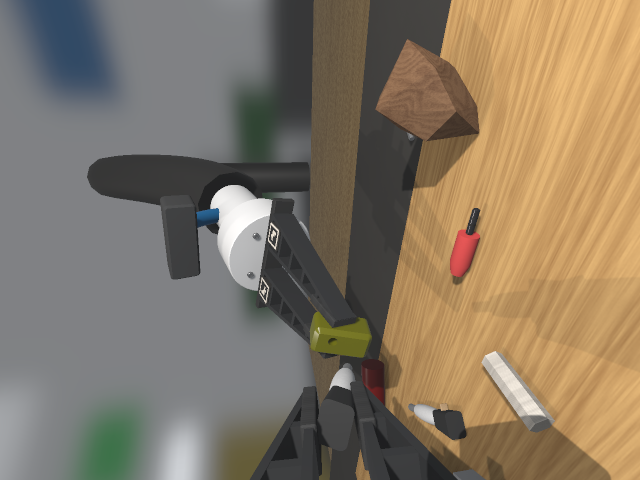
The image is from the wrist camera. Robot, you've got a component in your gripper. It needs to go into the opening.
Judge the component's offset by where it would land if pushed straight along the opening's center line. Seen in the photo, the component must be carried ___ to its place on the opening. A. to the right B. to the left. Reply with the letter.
B
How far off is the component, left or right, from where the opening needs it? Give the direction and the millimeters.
5.3 mm right
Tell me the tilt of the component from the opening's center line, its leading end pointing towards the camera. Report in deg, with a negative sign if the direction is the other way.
-31.4
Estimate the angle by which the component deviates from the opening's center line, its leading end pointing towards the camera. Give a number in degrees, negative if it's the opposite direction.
-31.4
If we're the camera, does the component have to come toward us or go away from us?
toward us
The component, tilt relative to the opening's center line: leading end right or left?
right
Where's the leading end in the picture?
[347, 368]
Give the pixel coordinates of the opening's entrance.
[332, 341]
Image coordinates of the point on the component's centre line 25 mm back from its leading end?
[343, 385]
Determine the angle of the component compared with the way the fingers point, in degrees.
11.6
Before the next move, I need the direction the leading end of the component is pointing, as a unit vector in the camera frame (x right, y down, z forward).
[0.18, 0.11, 0.98]
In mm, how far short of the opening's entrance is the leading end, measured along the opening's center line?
12.4 mm
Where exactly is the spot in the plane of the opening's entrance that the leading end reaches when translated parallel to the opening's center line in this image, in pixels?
[344, 350]
